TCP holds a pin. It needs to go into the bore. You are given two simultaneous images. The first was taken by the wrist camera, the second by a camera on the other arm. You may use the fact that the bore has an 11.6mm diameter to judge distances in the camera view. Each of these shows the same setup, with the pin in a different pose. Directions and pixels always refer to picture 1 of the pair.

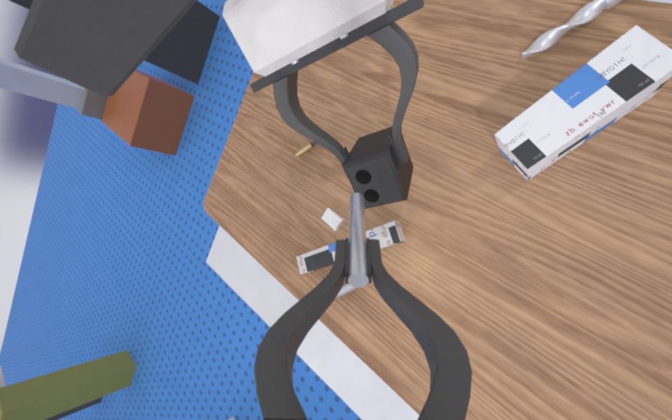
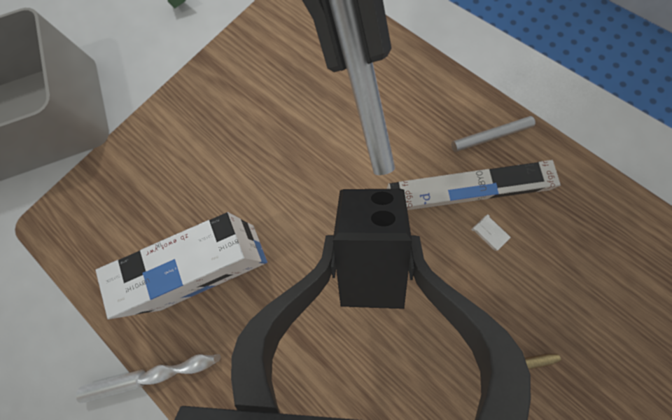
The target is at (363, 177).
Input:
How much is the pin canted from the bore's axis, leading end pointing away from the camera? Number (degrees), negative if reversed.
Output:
+5
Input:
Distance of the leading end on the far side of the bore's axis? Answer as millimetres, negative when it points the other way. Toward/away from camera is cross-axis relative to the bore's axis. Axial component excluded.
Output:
+2.2

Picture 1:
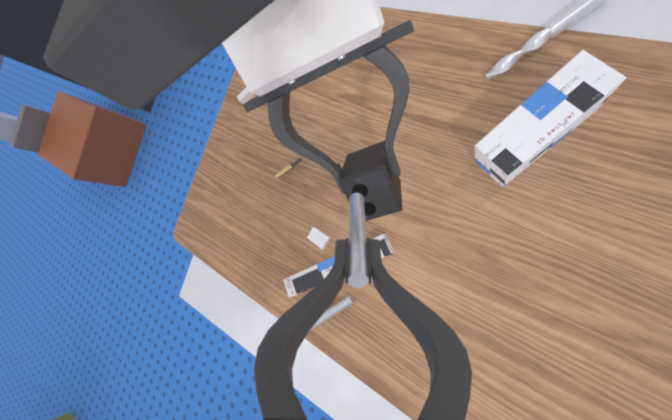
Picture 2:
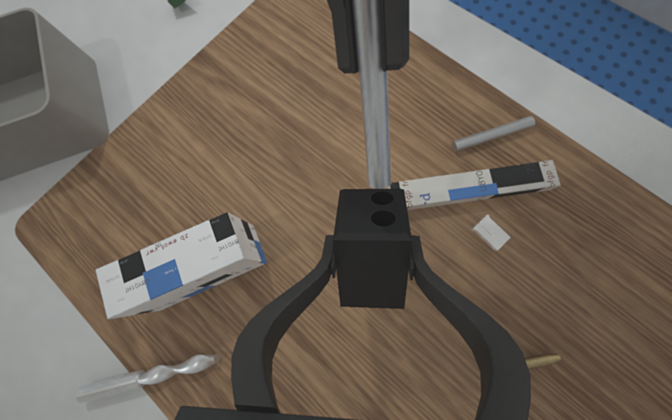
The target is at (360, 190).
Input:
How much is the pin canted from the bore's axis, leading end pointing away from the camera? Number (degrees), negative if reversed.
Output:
-3
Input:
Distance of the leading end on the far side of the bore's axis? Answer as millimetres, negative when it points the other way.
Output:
-5.9

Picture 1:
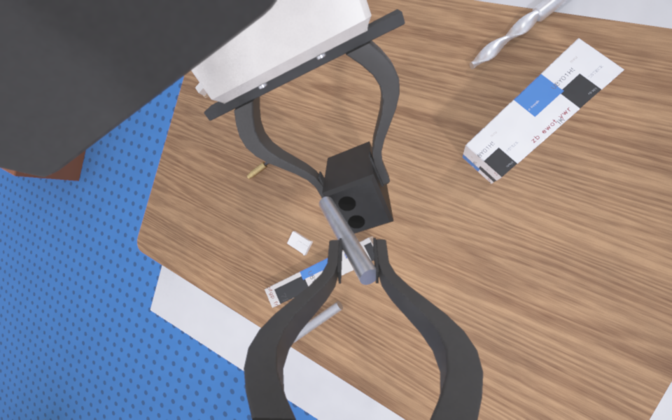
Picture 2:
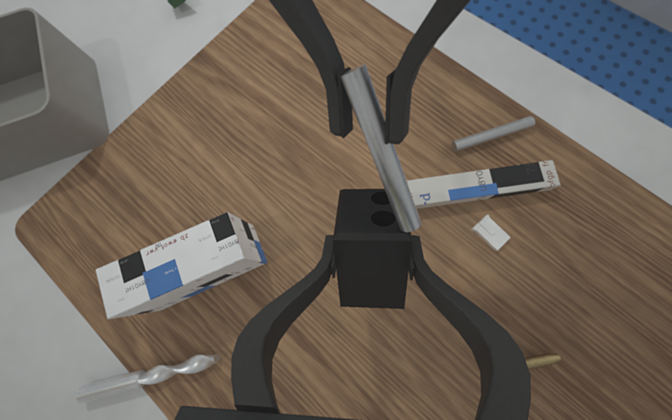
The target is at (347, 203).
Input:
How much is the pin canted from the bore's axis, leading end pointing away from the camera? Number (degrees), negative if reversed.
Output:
+4
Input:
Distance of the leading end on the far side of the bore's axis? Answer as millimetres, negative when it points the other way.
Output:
-0.6

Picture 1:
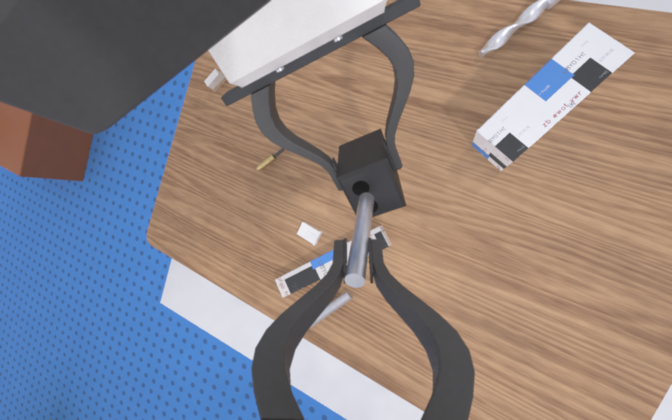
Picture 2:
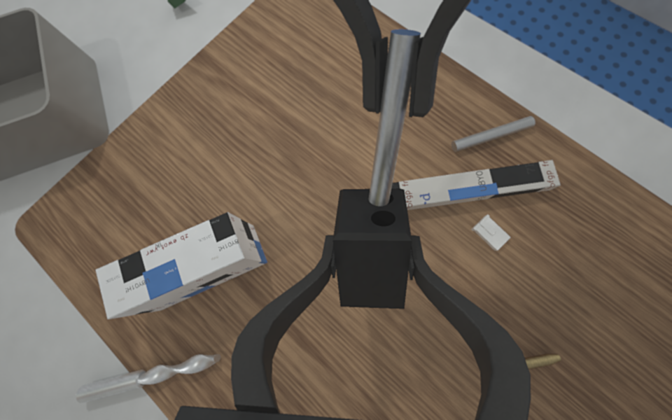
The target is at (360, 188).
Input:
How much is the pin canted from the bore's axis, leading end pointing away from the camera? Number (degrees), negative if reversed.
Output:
0
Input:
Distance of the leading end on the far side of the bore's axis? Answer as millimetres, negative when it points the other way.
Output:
+3.3

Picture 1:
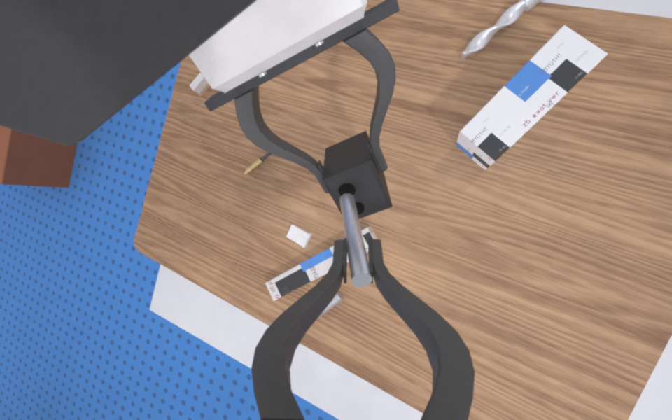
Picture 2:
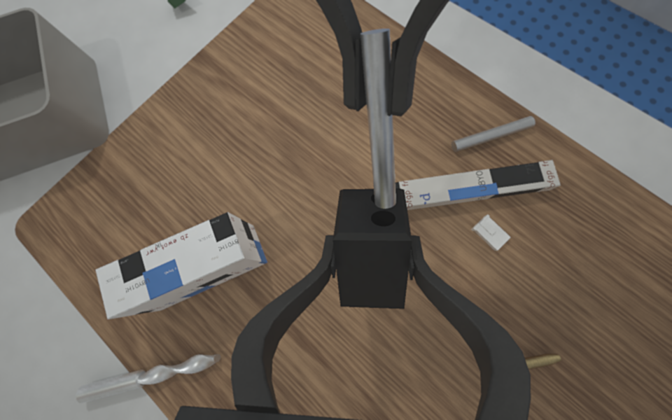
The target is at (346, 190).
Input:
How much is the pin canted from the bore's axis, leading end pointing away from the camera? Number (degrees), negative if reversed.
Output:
0
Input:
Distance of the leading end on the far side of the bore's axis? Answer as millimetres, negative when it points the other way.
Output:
+2.0

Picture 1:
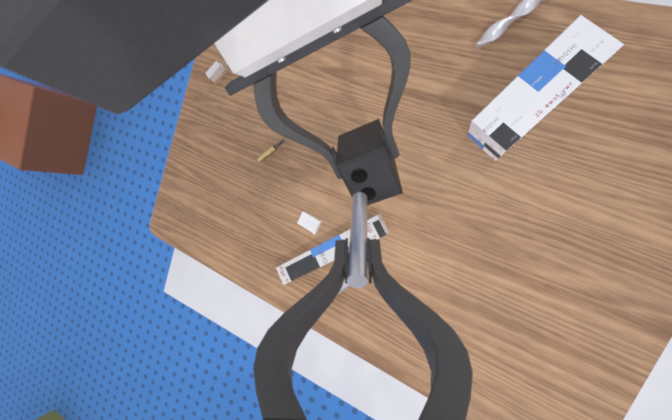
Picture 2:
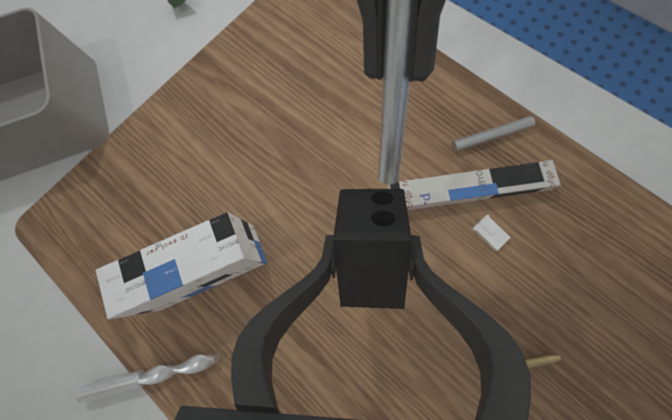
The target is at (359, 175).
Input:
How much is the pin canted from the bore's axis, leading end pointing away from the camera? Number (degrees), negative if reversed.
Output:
0
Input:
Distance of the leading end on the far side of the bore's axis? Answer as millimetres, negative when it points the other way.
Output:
+5.6
